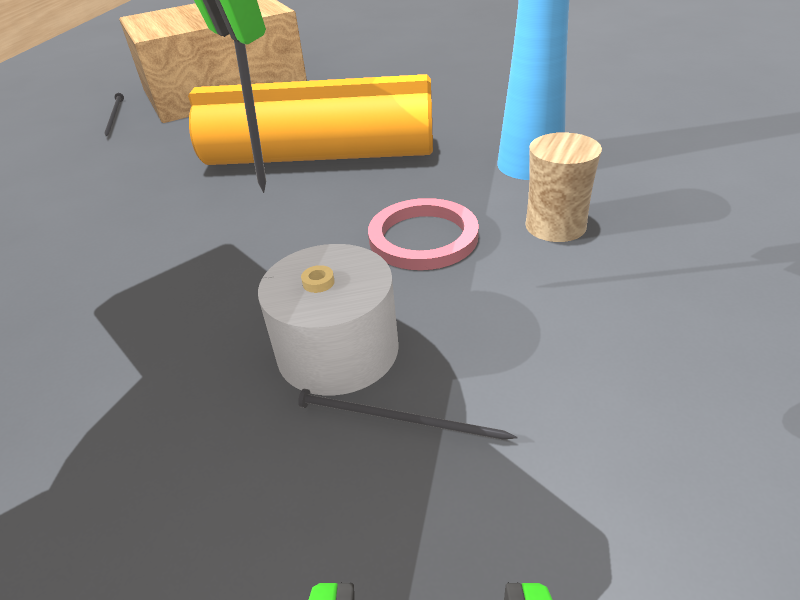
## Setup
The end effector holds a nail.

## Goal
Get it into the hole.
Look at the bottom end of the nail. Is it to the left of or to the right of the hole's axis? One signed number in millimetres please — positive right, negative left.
-7.4
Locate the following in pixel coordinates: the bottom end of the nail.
[263, 192]
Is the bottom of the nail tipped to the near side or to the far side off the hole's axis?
Far side
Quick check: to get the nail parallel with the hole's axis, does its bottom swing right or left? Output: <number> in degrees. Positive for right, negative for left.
+4.0
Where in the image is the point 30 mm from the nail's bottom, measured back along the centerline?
[241, 54]
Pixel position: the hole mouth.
[317, 274]
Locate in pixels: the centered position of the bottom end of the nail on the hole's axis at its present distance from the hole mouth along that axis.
[305, 216]
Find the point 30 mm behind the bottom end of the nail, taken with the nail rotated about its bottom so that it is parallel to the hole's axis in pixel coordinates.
[228, 49]
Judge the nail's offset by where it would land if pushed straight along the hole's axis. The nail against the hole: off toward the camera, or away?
away
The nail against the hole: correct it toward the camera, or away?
toward the camera
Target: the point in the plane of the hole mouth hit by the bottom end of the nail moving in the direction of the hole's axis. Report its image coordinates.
[277, 248]
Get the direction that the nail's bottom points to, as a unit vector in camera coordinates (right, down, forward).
[-0.03, 0.71, 0.71]
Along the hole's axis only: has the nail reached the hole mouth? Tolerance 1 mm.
No
